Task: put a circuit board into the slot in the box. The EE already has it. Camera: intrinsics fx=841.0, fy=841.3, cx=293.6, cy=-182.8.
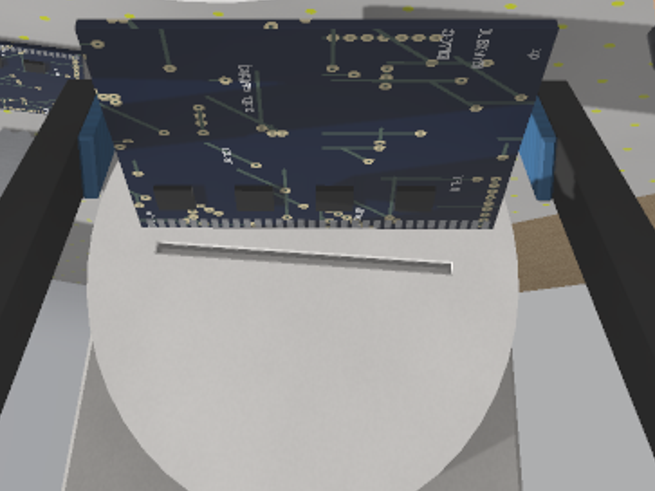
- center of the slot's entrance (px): (302, 257)
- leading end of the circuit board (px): (316, 224)
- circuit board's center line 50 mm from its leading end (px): (315, 81)
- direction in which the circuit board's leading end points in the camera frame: [0.02, 0.74, 0.67]
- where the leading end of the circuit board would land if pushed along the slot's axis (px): (318, 263)
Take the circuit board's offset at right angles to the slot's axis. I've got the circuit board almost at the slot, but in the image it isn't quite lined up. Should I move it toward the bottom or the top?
top
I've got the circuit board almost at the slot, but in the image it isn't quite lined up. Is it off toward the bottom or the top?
bottom
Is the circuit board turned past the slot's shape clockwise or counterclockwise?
counterclockwise
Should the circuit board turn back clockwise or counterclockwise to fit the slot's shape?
clockwise
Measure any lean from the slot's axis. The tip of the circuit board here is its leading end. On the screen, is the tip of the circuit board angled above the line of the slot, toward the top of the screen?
No
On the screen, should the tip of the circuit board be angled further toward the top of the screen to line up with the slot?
Yes
